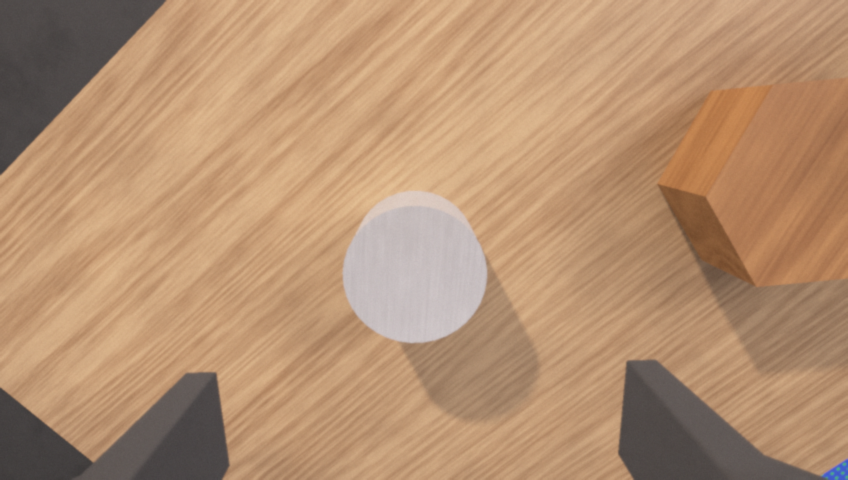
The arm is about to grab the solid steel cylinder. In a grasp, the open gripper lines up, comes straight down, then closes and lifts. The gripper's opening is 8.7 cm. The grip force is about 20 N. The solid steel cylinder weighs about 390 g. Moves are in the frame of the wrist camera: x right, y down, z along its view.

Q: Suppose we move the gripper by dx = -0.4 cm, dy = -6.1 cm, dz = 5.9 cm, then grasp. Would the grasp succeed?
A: No.
